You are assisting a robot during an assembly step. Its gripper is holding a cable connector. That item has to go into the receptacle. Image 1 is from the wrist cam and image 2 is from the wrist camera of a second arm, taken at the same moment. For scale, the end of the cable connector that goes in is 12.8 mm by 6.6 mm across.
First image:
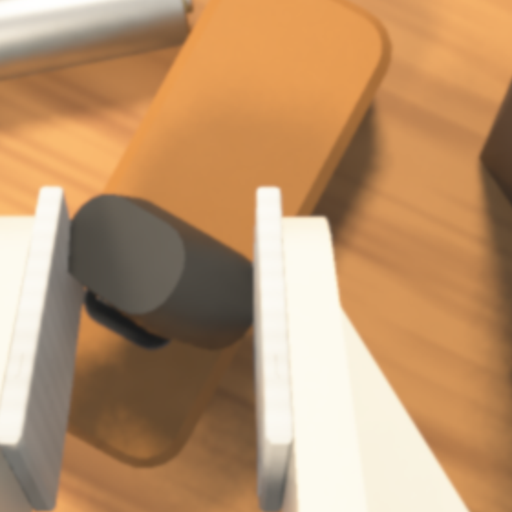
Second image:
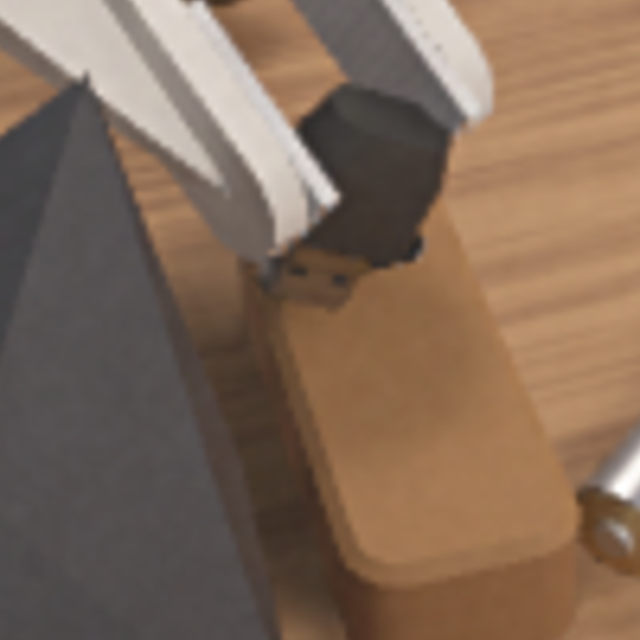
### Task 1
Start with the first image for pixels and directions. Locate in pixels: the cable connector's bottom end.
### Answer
[228, 299]
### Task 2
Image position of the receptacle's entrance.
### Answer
[131, 309]
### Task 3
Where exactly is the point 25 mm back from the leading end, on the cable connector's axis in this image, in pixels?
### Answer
[130, 256]
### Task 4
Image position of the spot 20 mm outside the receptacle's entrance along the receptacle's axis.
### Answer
[111, 317]
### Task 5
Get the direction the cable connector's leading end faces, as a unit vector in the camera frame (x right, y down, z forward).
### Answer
[0.42, 0.27, 0.87]
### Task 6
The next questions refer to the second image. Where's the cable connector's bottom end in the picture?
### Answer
[297, 287]
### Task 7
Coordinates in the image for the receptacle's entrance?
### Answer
[370, 249]
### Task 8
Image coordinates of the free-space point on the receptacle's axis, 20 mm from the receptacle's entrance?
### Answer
[364, 128]
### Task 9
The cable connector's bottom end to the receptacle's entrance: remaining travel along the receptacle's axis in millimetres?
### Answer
3.1 mm
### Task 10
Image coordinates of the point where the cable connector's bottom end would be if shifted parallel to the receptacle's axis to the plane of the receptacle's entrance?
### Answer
[299, 305]
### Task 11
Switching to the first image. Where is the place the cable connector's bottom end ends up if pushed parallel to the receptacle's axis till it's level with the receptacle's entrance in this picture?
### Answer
[228, 299]
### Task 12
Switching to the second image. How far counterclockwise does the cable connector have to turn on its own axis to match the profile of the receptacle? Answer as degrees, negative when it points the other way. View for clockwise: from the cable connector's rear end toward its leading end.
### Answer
2
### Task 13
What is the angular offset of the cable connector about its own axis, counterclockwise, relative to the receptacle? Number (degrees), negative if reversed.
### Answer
-2
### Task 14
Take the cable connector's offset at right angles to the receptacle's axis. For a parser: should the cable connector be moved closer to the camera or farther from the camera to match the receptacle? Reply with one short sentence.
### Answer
It should be moved farther from the camera.
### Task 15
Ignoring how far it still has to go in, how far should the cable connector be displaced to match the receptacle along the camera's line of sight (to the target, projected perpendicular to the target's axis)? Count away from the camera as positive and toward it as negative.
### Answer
+9.6 mm
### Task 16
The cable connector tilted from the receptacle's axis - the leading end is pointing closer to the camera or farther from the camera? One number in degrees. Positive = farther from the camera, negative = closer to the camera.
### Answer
-7
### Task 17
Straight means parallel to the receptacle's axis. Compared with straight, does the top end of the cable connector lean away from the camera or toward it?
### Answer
away
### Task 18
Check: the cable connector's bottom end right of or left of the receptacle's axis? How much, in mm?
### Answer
Left, 9.4 mm
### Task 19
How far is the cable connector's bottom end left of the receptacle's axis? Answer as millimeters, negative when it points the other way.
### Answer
9.4
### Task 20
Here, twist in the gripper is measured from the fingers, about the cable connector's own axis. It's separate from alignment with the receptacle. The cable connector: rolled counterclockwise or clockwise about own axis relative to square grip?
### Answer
Clockwise
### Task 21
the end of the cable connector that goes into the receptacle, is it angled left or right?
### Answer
left
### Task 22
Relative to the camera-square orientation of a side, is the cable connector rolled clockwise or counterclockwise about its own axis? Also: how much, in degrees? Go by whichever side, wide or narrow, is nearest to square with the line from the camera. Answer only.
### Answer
Counterclockwise, 29°
